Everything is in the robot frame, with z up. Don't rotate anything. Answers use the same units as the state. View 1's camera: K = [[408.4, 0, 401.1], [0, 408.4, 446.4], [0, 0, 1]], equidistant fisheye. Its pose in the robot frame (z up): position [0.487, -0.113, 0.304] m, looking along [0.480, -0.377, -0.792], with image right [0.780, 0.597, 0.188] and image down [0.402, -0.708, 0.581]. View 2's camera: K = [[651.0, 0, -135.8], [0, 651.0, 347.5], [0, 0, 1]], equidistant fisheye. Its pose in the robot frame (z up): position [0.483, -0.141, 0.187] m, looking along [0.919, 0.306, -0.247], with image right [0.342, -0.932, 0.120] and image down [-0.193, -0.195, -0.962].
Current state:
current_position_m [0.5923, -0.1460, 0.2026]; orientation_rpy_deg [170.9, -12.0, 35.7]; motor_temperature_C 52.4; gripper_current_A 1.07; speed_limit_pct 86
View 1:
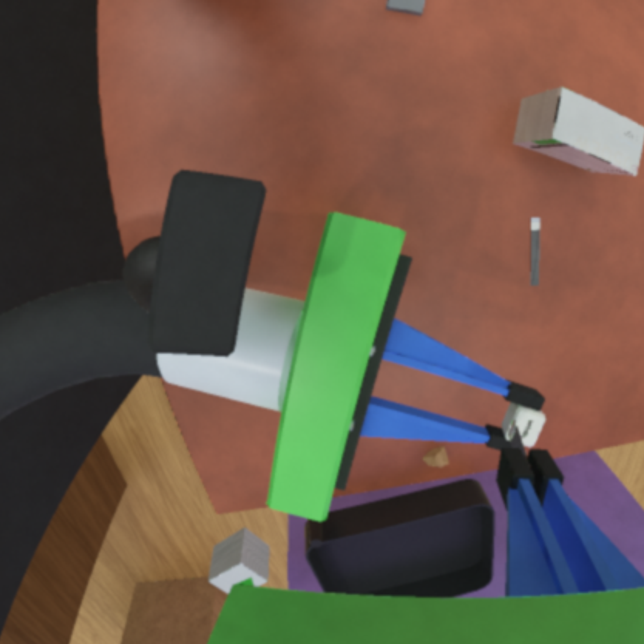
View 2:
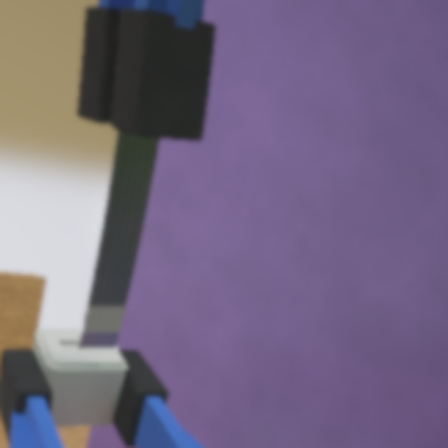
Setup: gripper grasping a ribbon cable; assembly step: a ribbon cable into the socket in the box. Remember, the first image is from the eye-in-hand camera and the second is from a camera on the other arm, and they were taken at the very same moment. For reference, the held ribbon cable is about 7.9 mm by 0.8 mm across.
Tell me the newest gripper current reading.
1.07 A
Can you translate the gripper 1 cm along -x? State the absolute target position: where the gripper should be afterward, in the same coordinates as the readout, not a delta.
[0.5823, -0.1460, 0.2026]
